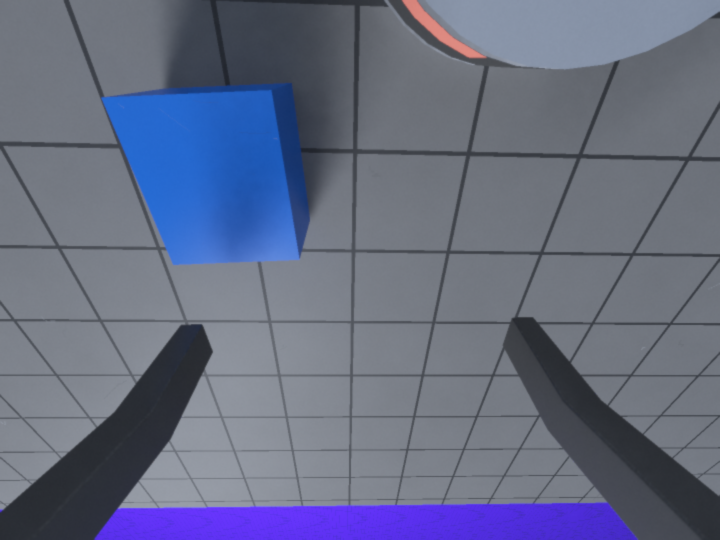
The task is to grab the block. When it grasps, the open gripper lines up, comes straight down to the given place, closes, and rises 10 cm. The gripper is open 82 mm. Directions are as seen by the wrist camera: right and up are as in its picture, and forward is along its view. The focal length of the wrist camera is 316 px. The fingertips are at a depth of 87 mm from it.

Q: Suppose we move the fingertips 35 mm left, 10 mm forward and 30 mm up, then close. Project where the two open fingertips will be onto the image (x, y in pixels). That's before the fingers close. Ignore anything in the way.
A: (108, 234) and (376, 229)

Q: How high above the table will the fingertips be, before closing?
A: 19 mm

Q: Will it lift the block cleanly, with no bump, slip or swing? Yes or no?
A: Yes

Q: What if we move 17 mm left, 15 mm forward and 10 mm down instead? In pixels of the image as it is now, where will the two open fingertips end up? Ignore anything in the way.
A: (176, 360) and (432, 355)
